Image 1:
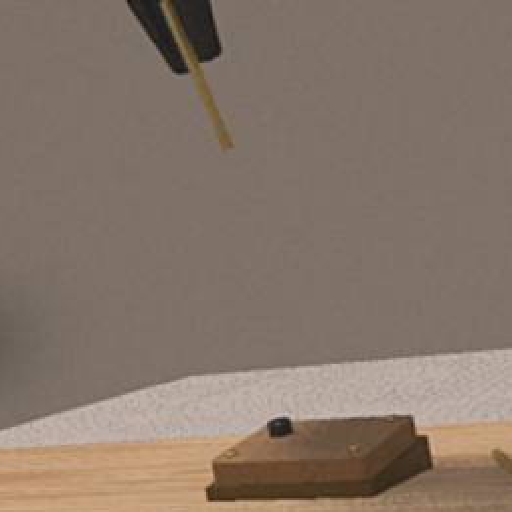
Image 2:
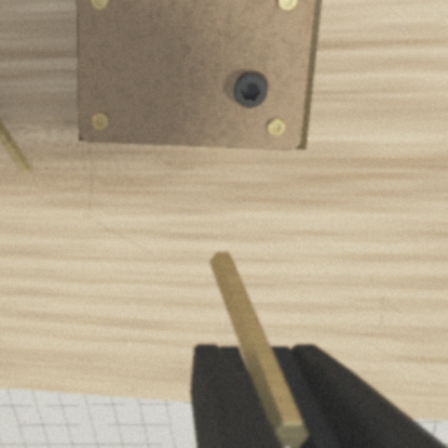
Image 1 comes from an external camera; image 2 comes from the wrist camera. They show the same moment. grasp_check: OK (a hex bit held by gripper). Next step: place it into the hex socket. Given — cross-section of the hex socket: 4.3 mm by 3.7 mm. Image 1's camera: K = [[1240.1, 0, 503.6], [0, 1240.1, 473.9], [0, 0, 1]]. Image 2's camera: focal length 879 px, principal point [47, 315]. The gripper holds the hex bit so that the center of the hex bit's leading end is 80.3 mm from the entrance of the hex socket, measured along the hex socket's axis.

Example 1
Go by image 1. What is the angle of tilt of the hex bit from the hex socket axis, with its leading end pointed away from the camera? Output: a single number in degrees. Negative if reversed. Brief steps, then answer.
If it were straight, the hex bit would be seen about 88° from end-on
It's seen about 95° from end-on
Its back end leans 95 - 88 = 7° farther from the camera, so its leading end points closer to the camera
So: -7

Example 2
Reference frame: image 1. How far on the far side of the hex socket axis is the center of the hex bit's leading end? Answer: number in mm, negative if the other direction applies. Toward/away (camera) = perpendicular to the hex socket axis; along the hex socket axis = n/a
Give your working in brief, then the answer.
Image 1: leading end at [228, 149], hex socket at [278, 420]
Image 2: leading end at [221, 261], hex socket at [250, 91]
Let g be the gap along the axis, d the offset away from image 1's camera, and s the offset to the right in image 1
s ≈ 2.9 mm
In image 1 it looks 79.0 mm out along the axis: 0.97 g + 0.25 d = 79.0
In image 2 it looks 23.4 mm out along the axis: 0.22 g + 0.75 d + 0.62 s = 23.4
Solving: g = 80.1 mm, d = 5.3 mm
So: +5.3

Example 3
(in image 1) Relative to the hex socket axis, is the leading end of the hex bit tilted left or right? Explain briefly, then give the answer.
Leading end at [228, 149]
30 mm back along its center line: [185, 47]
If it were straight, that would be at [205, 40]
The difference has a component of 21.1 px left
At about 3.61 px/mm, that's 21.1 / 3.61 = 5.8 mm
Its back end leans asin(5.8 / 30) = 11° that way, so its leading end points right
So: right

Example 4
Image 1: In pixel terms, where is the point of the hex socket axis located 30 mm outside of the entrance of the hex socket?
[256, 324]

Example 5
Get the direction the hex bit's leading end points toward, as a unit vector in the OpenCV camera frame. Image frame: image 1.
[0.36, 0.90, 0.23]

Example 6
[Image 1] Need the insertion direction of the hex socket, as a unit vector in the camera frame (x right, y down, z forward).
[0.15, 0.94, 0.32]

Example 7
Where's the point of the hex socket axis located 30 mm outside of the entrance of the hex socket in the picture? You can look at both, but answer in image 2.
[243, 128]

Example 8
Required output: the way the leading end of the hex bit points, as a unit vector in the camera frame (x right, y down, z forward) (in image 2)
[0.02, -0.45, 0.89]

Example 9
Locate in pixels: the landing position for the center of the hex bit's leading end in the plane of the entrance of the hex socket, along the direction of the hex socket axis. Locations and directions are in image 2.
[248, 117]

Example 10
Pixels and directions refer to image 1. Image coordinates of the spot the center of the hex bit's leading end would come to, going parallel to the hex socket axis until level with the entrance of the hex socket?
[286, 414]
